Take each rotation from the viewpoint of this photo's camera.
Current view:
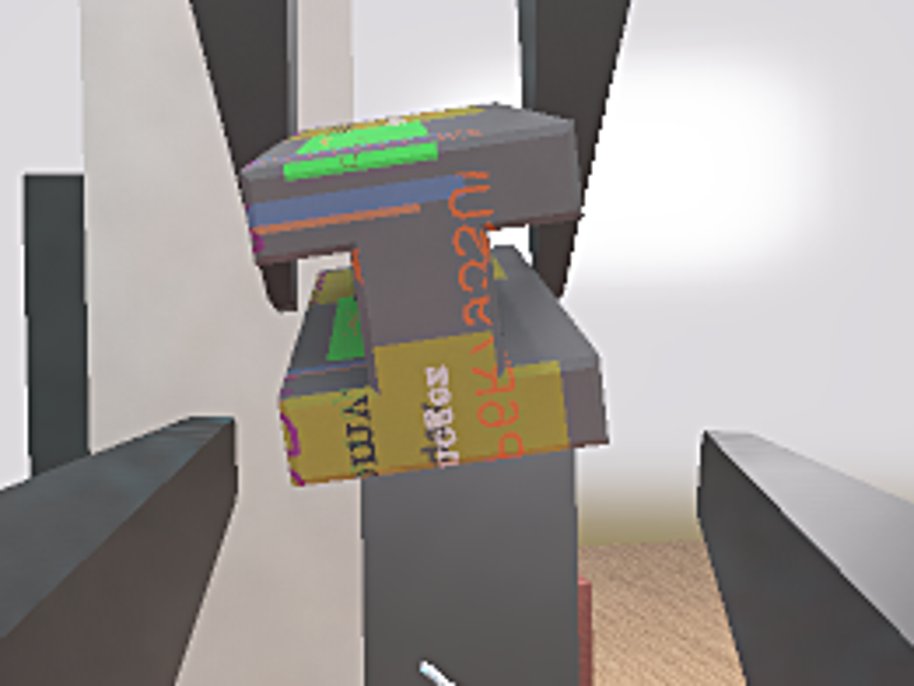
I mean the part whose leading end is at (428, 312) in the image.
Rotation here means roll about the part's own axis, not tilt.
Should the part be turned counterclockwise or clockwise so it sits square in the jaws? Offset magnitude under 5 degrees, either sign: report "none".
clockwise

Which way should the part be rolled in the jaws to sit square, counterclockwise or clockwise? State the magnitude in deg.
7 degrees clockwise
